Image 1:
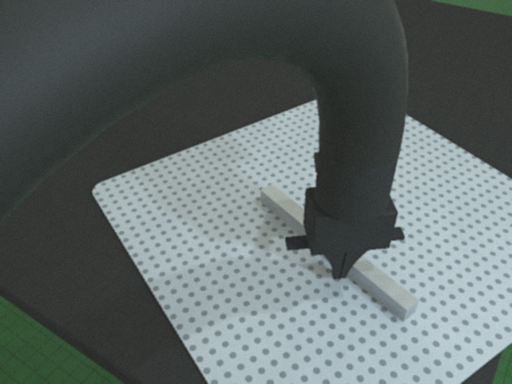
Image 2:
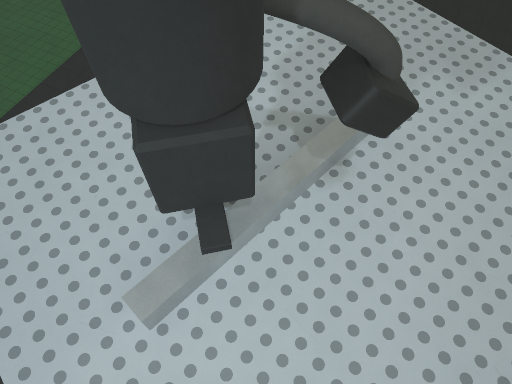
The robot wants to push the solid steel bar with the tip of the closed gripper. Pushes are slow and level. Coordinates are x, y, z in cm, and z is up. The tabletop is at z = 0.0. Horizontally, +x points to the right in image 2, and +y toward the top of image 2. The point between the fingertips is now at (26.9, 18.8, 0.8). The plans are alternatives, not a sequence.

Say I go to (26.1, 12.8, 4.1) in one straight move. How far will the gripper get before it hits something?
About 1.2 cm

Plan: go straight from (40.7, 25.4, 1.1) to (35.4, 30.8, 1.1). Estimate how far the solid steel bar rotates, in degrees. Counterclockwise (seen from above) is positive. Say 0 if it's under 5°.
23

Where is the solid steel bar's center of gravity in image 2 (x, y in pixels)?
(275, 193)
